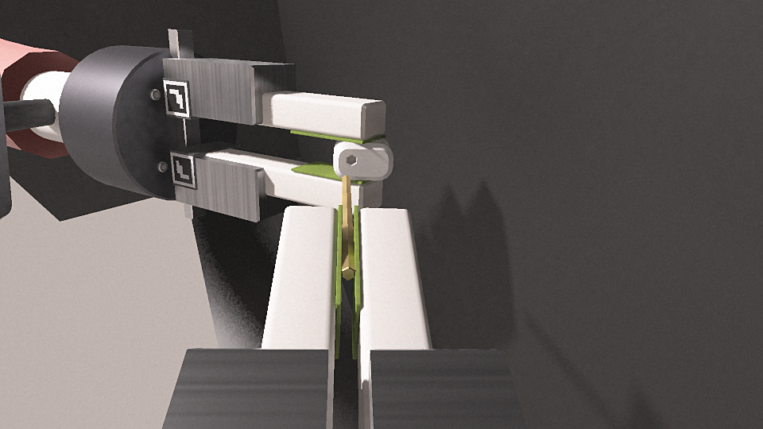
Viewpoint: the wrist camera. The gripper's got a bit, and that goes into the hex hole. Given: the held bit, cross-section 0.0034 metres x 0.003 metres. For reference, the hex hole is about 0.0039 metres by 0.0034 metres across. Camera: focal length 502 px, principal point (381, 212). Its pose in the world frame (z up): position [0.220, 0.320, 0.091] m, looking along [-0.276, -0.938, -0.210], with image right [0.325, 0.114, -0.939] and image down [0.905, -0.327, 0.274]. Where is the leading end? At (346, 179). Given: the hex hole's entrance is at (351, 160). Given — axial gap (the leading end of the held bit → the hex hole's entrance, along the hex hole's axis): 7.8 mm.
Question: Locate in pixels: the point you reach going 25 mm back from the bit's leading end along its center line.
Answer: (346, 199)

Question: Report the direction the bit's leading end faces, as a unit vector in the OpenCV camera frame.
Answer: [-0.07, -0.32, 0.94]

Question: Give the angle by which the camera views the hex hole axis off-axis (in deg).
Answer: 13

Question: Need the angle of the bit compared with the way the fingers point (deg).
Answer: 18

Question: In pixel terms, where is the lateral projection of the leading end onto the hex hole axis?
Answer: (351, 164)

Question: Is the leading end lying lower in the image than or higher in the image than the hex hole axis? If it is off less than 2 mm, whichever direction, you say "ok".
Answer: Lower

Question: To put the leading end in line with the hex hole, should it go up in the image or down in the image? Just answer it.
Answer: Up

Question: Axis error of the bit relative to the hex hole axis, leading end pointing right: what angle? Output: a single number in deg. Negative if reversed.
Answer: 0

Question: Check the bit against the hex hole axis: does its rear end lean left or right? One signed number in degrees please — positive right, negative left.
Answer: 0

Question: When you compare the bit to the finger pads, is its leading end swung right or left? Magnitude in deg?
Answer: 0°

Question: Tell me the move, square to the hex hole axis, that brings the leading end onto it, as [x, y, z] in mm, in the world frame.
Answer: [-3.5, 3.4, -3.2]

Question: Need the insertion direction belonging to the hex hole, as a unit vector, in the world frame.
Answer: [-0.58, -0.79, -0.22]

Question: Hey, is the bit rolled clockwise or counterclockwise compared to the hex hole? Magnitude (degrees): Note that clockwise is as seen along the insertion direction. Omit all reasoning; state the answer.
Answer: 1° clockwise

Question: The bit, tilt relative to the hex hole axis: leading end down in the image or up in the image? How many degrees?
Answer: 0°

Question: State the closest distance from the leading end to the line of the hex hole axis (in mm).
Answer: 5.8
